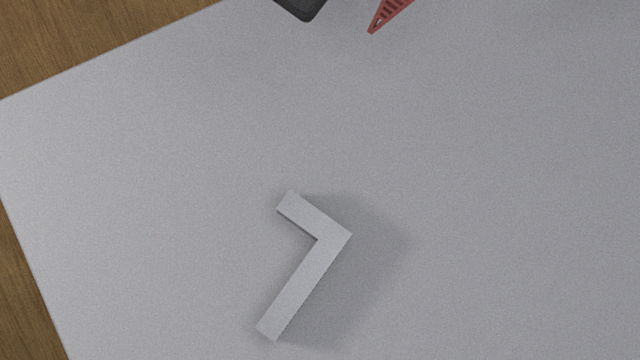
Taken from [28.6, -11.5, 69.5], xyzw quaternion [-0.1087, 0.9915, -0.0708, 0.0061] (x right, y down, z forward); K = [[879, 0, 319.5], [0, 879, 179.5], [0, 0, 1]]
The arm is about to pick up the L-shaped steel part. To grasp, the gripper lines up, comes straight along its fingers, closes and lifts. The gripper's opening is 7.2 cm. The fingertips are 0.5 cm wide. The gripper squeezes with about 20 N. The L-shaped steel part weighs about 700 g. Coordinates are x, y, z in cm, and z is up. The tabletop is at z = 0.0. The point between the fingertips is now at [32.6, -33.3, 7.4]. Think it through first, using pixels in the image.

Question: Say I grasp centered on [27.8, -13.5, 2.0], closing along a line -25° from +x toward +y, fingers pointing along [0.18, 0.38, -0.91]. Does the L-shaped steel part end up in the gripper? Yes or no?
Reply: Open fingertips: [295, 252] and [370, 310]
Their height above the table: 2.0 cm
Way in: clear.
The fingers overlap it by 1.7 cm from their tips.
Width at the pads: 1.8 cm
Once gripped, the pads press on it head-on.
Weight: about 700 g
Center of mass: [304, 262]
The pads can hold that.
Answer: Yes
